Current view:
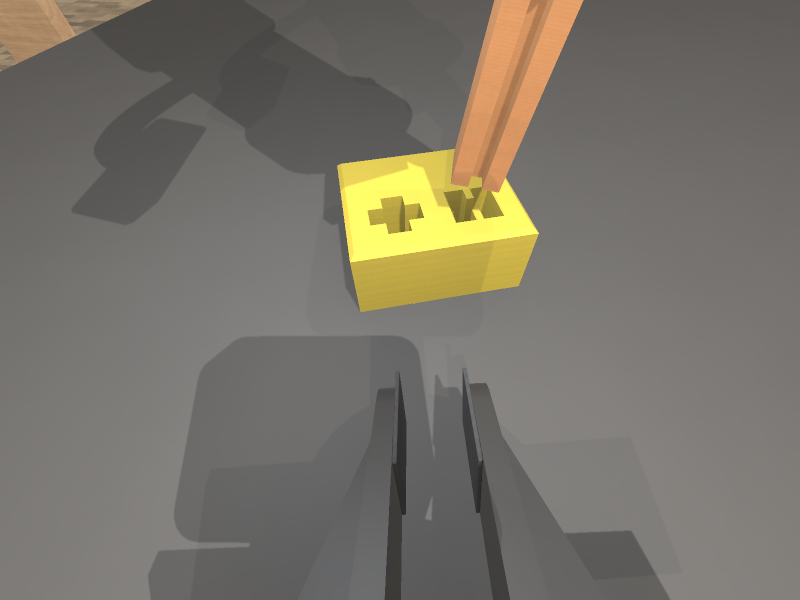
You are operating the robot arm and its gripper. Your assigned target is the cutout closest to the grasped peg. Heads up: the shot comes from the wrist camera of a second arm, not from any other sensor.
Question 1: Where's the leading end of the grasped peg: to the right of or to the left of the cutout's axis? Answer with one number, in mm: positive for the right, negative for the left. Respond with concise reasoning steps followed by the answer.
Bottom at (475, 172), cutout at (473, 202)
Gap along the axis ≈ 12.0 mm
Pushed straight in, it lands at (470, 205)
Its miss has a component of 2.4 px to the left
Scale that way ≈ 3.23 px/mm
Offset = 2.4 / 3.23 = 0.7 mm
Answer: -0.7
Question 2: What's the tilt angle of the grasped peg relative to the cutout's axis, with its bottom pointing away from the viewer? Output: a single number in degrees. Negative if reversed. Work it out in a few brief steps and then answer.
If it were straight, the grasped peg would be seen about 56° from end-on
It's seen about 53° from end-on
Its top leans 56 - 53 = 3° toward the viewer, so its bottom points away from the viewer
Answer: 3
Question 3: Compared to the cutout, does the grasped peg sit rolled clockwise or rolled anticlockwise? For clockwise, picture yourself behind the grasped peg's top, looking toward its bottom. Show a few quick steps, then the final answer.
Across its bottom, its midline runs from (452, 167) to (498, 176)
Matched to the cutout, that would run from (453, 173) to (497, 171)
So it's rolled about 19° clockwise
Answer: Clockwise
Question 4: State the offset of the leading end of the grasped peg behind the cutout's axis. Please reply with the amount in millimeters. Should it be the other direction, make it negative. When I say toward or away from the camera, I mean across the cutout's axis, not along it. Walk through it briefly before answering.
Bottom at (475, 172), cutout at (473, 202)
Gap along the axis ≈ 12.0 mm
Pushed straight in, it lands at (470, 205)
Its miss has a component of 3.2 px toward the viewer
Scale that way ≈ 2.07 px/mm
Offset = 3.2 / 2.07 = 1.5 mm
Answer: -1.5
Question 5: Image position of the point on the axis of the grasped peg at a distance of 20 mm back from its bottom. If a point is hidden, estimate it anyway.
(499, 103)
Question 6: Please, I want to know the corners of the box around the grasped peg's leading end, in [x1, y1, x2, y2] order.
[451, 153, 499, 191]
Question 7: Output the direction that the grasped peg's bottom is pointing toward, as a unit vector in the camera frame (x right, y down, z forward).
[-0.10, 0.50, 0.86]
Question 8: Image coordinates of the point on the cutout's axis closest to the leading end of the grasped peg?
(478, 169)
